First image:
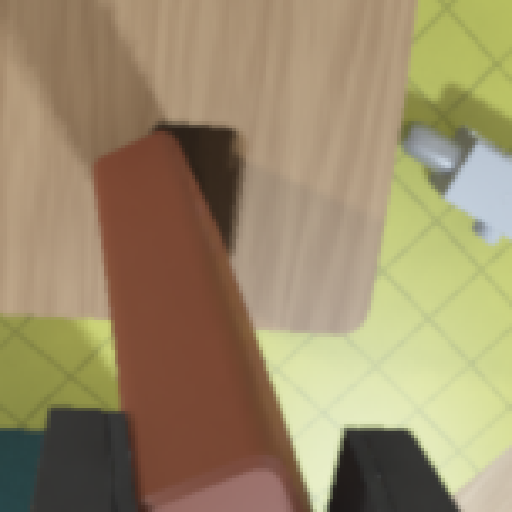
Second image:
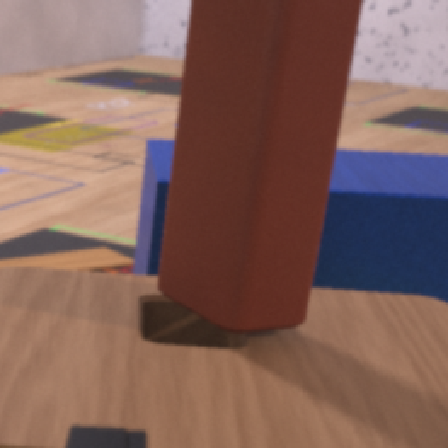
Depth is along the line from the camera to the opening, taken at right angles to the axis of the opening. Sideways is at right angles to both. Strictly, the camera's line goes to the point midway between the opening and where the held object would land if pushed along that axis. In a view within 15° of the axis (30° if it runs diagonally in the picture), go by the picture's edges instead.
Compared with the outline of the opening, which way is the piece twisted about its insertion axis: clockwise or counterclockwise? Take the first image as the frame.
It's twisted counterclockwise.
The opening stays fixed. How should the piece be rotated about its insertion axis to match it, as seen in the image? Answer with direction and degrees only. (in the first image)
clockwise 29 degrees
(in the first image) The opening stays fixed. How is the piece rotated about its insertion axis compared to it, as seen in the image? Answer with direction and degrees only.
counterclockwise 29 degrees
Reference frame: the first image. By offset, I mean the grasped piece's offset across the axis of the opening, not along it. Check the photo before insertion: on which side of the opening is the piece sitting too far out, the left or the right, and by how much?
The left, 7.3 mm
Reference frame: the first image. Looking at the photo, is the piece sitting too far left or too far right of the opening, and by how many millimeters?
Too far left, 7.3 mm
